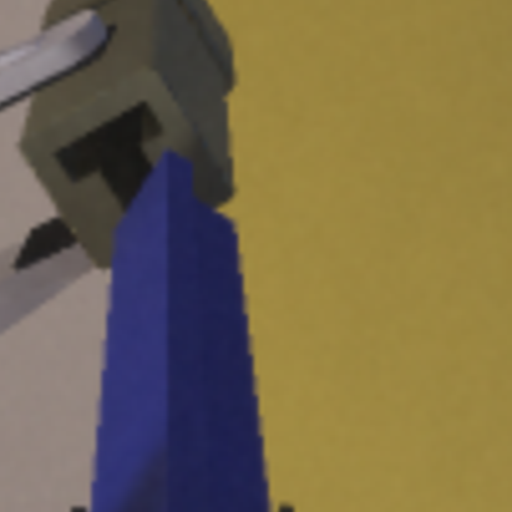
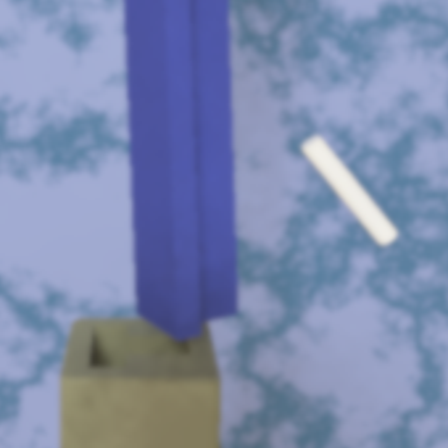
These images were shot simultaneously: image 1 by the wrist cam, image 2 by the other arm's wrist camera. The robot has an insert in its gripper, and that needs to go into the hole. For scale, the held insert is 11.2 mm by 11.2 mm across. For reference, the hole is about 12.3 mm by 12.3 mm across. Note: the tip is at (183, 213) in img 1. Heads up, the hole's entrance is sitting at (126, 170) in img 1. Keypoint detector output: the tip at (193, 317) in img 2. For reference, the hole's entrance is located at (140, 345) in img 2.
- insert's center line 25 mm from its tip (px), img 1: (185, 305)
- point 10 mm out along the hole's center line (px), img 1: (123, 205)
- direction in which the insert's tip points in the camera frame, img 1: [-0.02, -0.13, 0.99]
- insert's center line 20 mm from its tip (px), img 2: (188, 165)
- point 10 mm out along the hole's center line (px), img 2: (140, 268)
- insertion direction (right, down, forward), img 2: [0.00, 1.00, 0.10]
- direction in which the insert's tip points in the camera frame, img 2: [0.04, 1.00, 0.06]
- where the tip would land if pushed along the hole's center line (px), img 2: (193, 334)
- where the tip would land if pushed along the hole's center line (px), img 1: (183, 205)

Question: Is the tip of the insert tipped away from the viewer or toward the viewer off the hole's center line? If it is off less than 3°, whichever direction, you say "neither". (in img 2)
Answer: neither

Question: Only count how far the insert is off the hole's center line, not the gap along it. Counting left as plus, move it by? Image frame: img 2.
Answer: 6.8 mm

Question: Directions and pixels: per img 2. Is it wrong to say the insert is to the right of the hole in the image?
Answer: No

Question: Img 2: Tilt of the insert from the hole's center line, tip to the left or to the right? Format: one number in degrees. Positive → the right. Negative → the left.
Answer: 2

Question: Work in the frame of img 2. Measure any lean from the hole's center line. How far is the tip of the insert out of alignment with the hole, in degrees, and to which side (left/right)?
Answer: 2 degrees, right

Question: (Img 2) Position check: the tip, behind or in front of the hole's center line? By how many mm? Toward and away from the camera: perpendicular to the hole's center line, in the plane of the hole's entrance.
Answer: behind, 3.6 mm

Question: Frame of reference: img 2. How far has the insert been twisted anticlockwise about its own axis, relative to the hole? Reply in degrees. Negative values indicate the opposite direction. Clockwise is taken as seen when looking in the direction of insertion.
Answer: 27

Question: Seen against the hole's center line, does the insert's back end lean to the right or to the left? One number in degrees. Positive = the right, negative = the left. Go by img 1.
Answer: 0

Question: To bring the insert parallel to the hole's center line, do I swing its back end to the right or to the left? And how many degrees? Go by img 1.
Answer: 0°
